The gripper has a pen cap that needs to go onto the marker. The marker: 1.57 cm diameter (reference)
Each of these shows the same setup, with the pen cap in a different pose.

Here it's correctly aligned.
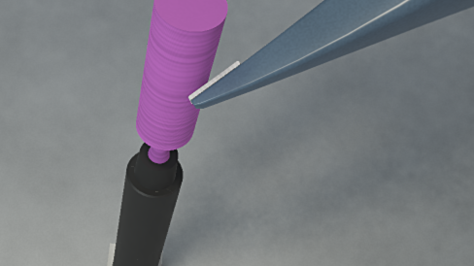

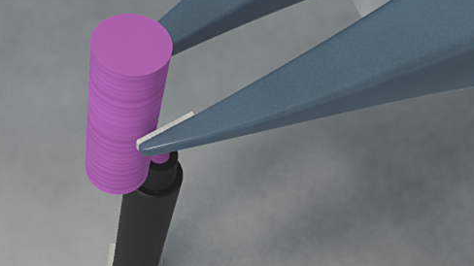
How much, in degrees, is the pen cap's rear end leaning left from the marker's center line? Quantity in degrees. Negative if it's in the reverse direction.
0
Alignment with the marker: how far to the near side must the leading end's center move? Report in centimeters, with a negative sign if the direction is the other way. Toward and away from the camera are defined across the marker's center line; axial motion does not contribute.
-2.27

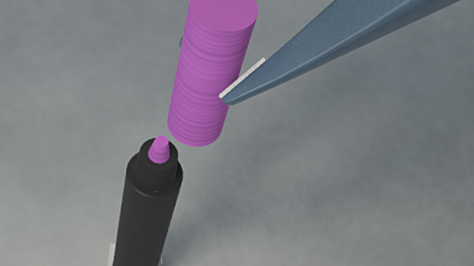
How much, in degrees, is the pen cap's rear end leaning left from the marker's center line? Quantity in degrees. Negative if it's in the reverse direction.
1
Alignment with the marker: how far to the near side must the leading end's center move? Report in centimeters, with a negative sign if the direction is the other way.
1.02

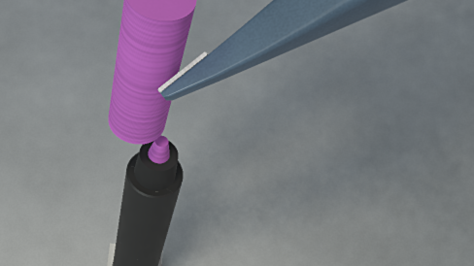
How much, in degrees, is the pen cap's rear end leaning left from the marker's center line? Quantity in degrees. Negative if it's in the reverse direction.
-1
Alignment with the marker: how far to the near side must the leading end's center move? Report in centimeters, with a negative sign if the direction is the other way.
0.24

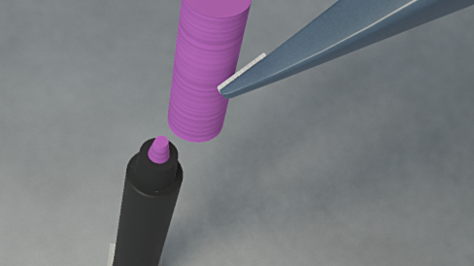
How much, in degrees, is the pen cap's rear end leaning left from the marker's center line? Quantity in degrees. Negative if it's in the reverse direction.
4
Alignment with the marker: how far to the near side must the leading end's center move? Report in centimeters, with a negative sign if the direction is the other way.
0.99
